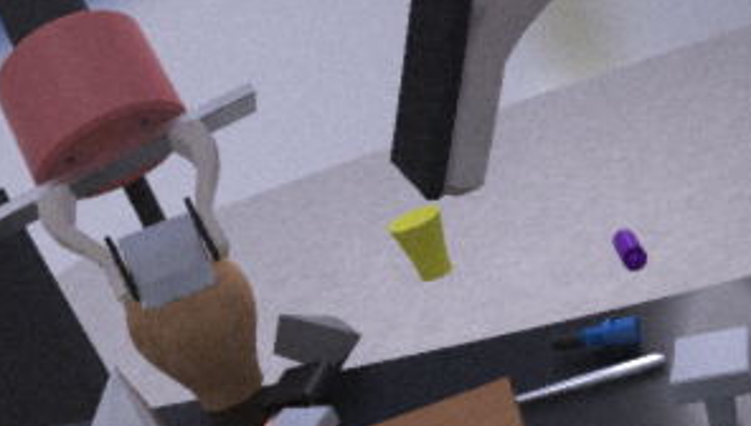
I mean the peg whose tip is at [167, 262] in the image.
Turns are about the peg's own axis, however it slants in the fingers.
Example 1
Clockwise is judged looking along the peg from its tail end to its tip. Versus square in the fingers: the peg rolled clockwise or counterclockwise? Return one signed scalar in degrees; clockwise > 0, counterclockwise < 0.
-6
